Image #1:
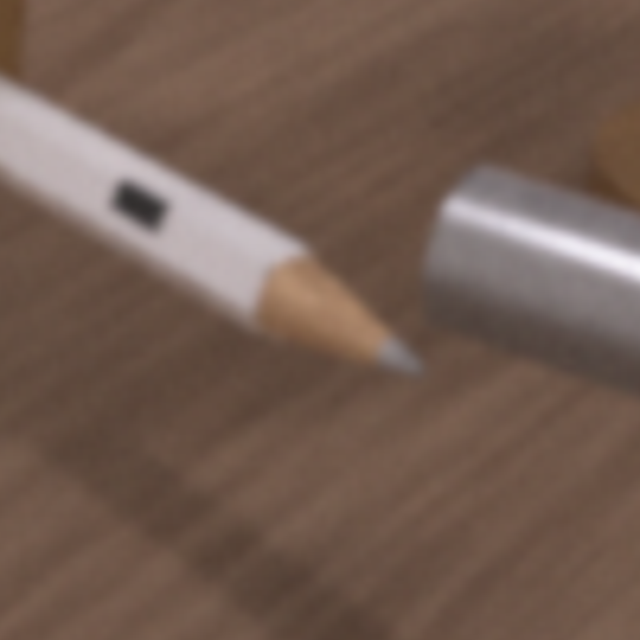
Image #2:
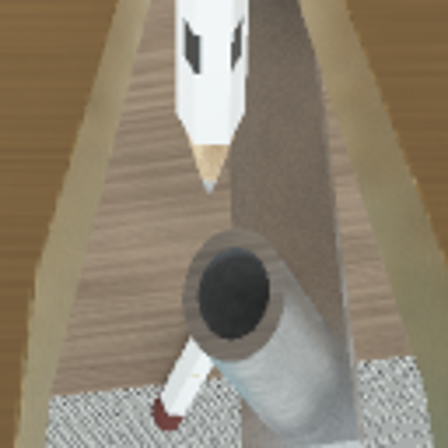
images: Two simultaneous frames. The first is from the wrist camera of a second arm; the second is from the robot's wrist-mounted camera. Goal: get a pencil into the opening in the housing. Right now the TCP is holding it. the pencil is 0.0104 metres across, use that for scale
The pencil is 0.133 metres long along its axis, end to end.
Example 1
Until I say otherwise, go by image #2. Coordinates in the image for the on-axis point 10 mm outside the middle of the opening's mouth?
(212, 264)

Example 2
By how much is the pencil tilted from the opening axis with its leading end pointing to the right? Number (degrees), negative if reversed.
-20

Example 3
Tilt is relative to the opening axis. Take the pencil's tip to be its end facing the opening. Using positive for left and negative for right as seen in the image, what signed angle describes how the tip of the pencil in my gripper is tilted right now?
20°

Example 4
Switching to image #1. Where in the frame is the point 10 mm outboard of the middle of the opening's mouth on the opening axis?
(371, 218)

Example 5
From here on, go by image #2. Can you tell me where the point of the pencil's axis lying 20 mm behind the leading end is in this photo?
(210, 115)

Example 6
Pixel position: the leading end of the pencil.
(209, 189)

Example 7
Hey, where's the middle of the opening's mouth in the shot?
(233, 292)

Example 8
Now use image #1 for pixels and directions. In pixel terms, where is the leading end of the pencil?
(422, 372)

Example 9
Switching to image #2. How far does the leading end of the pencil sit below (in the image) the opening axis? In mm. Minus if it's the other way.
-13.5

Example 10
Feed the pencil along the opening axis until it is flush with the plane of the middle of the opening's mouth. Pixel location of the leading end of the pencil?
(212, 194)

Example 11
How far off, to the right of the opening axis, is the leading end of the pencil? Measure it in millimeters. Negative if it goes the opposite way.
-3.0

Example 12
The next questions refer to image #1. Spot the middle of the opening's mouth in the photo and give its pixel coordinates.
(461, 248)

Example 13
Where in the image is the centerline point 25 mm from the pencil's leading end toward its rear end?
(261, 279)

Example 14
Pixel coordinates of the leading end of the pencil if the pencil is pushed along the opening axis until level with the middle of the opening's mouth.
(438, 377)

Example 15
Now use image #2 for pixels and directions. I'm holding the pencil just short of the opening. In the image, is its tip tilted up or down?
Down

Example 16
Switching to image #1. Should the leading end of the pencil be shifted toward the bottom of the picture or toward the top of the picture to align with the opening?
up

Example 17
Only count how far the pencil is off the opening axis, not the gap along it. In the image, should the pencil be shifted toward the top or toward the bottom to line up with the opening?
Toward the top
